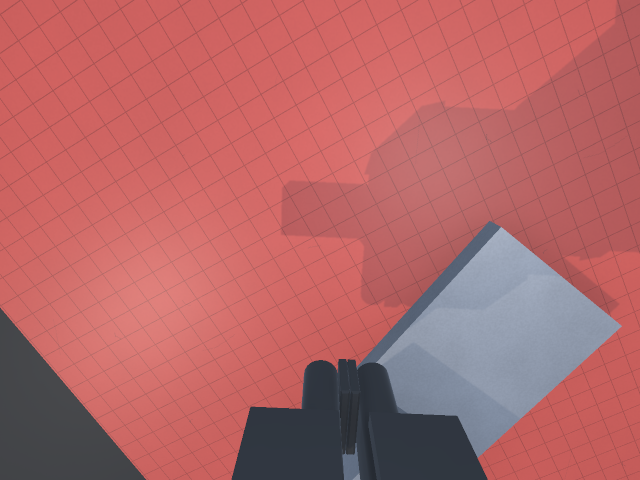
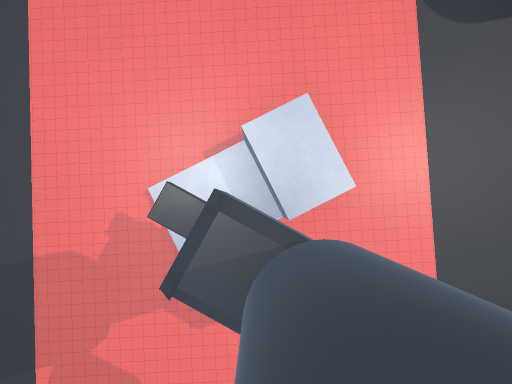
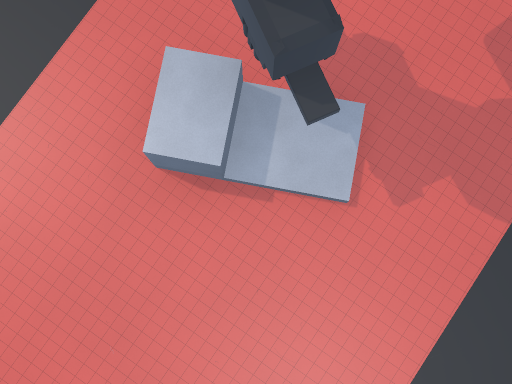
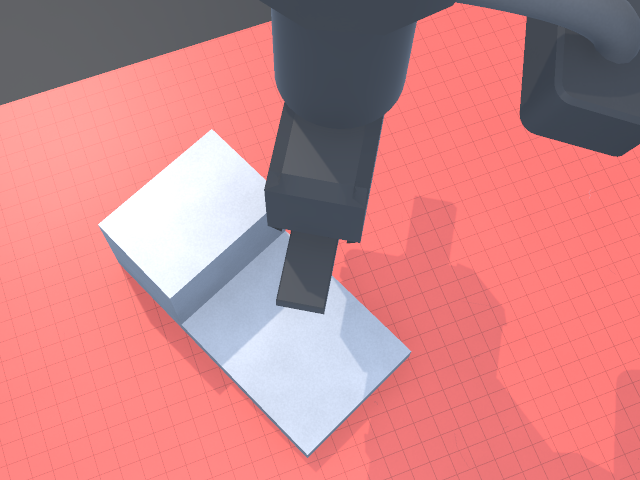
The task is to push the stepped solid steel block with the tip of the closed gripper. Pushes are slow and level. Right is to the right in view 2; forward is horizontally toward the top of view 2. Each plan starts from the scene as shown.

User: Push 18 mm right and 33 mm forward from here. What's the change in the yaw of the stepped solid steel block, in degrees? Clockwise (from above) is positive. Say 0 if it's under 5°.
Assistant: -24

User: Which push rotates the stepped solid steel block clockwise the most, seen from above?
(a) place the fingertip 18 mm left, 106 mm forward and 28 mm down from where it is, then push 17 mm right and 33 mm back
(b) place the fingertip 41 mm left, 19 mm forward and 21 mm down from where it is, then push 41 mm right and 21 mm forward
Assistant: (a)

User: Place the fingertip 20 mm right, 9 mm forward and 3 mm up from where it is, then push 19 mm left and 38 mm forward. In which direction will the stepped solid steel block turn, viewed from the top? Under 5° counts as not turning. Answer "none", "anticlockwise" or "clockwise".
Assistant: anticlockwise

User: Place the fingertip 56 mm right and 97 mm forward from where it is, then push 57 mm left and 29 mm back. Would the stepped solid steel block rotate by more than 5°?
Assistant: Yes
